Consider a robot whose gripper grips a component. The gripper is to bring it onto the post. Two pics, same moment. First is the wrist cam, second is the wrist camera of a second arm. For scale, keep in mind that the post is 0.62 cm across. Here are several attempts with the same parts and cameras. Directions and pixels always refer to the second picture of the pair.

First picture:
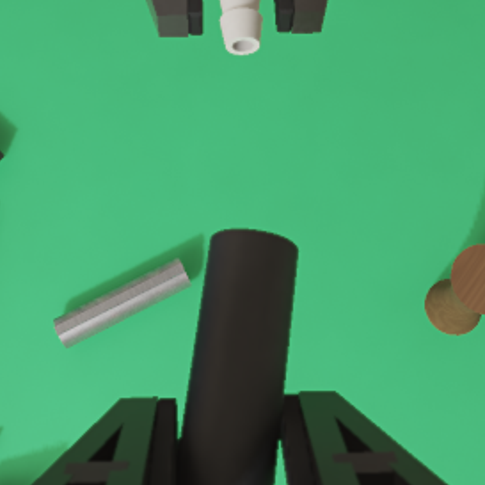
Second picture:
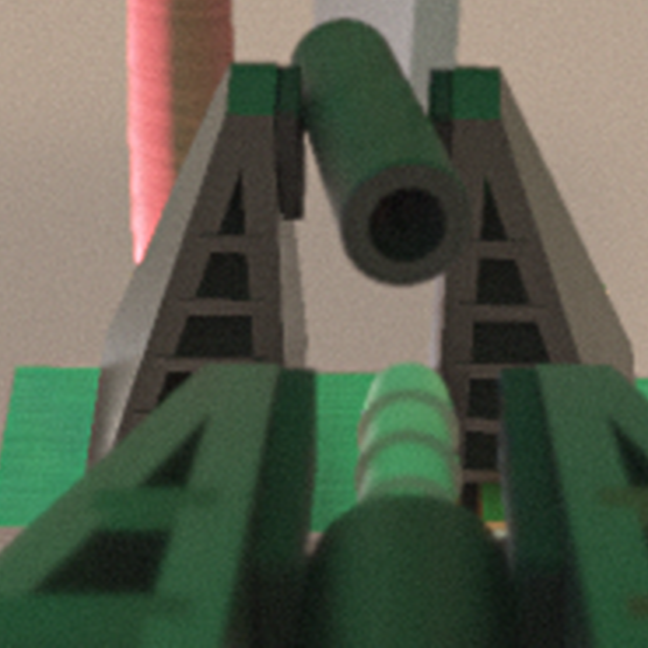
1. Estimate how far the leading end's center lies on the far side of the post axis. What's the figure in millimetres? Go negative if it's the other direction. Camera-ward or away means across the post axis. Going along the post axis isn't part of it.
1.6

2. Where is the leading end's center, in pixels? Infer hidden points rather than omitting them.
(407, 225)

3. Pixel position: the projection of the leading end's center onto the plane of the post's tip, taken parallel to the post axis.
(407, 421)

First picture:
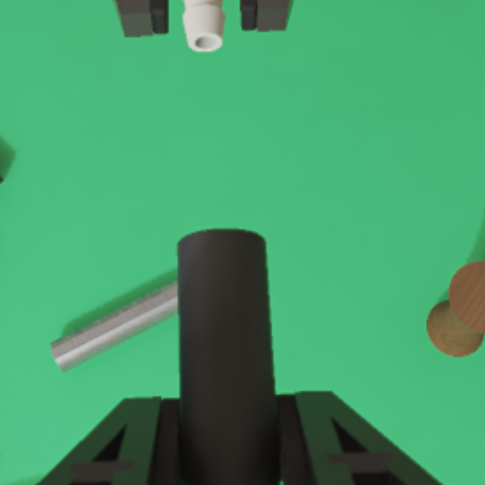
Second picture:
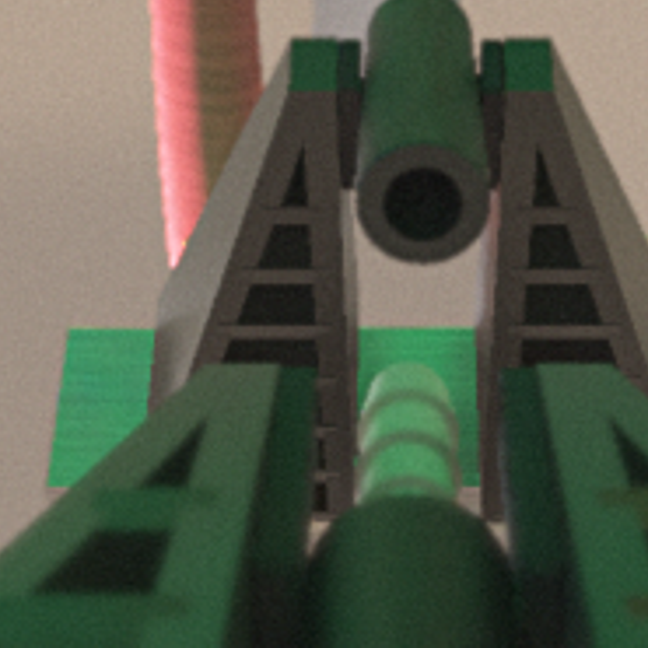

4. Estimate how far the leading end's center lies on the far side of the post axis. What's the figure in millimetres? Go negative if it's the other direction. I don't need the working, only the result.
0.0

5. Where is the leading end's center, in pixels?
(422, 204)

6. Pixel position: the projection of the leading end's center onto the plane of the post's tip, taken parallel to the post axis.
(427, 397)

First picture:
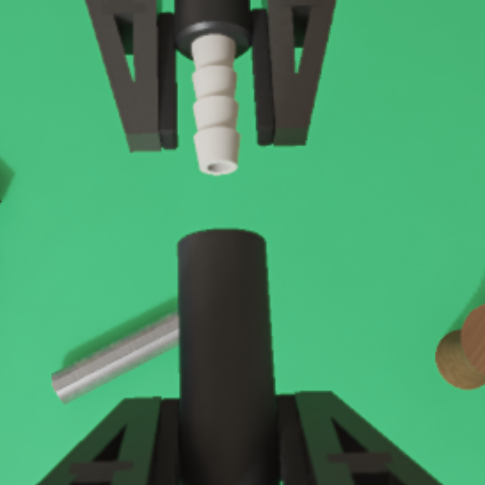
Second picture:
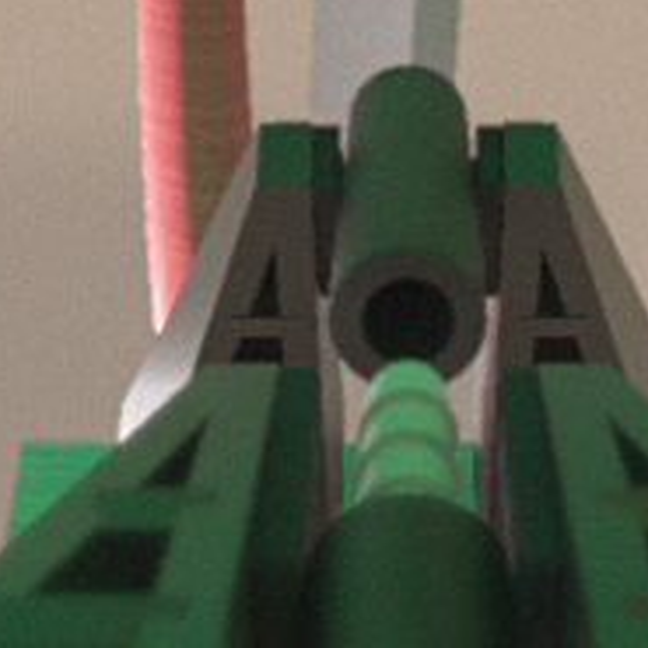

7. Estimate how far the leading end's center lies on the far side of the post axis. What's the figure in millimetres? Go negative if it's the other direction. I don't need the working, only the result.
0.0

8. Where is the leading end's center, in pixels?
(408, 321)

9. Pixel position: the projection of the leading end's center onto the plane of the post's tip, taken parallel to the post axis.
(408, 397)

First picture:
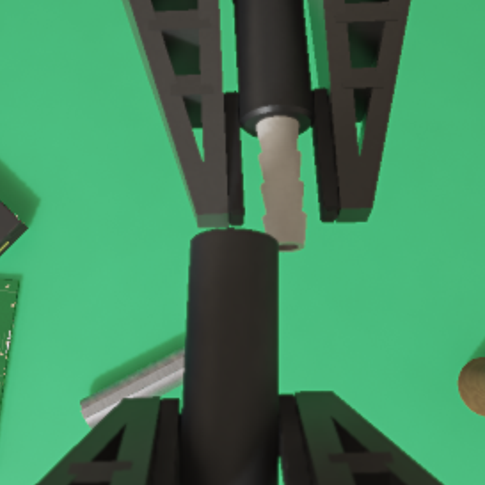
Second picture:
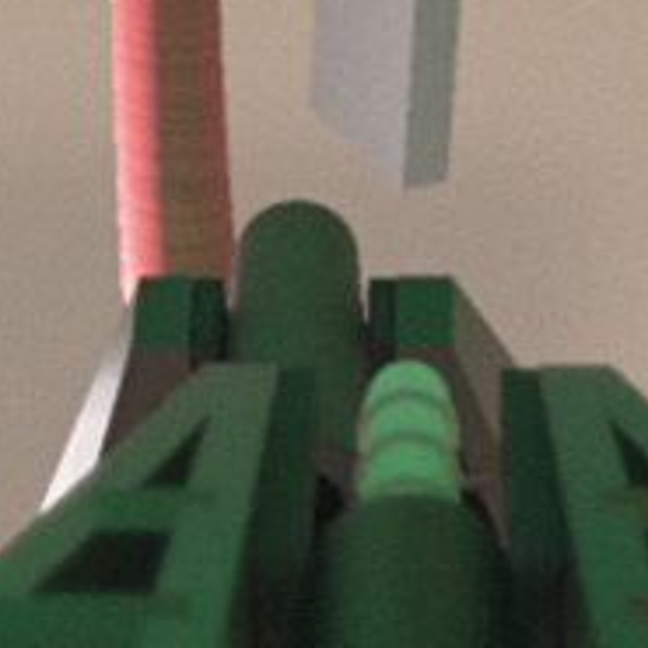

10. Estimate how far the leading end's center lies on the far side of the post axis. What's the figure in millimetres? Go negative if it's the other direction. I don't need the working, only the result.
9.8

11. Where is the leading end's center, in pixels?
(297, 514)

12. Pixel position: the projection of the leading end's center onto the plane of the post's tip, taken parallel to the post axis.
(295, 531)
